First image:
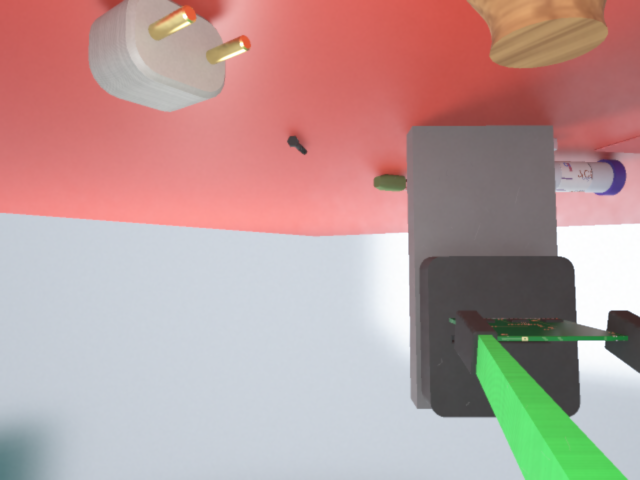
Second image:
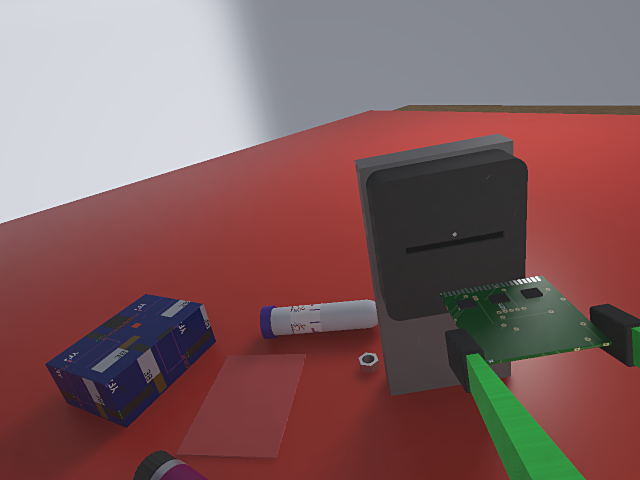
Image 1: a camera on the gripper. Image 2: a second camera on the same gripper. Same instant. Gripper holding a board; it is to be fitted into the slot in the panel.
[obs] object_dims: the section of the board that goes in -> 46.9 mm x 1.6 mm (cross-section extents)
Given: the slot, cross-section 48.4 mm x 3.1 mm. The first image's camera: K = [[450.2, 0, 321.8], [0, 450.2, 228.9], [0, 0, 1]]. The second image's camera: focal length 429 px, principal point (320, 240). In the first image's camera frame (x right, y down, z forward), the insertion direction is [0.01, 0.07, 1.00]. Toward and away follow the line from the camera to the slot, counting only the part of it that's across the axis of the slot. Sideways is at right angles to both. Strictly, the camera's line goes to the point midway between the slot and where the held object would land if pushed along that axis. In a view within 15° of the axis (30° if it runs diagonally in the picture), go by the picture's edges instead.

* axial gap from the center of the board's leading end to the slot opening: 23 mm
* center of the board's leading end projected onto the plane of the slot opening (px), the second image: (472, 262)
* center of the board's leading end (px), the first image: (502, 319)
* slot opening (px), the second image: (454, 242)
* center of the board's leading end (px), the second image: (490, 285)
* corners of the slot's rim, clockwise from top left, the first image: (452, 336), (550, 335), (550, 342), (452, 342)
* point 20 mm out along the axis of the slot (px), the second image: (469, 261)
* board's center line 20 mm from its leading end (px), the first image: (521, 326)

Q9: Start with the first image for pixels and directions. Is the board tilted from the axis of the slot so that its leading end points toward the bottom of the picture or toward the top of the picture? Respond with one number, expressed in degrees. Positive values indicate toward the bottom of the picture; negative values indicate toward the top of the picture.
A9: 0
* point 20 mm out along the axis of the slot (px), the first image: (518, 346)
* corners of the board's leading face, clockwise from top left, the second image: (440, 292), (540, 275), (540, 278), (440, 295)
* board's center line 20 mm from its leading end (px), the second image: (509, 309)
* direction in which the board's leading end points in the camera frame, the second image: [-0.04, -0.41, 0.91]
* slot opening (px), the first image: (501, 339)

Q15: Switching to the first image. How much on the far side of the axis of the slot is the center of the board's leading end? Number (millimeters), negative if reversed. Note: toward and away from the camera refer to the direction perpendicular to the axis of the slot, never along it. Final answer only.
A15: -12
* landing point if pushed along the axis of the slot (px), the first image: (483, 313)
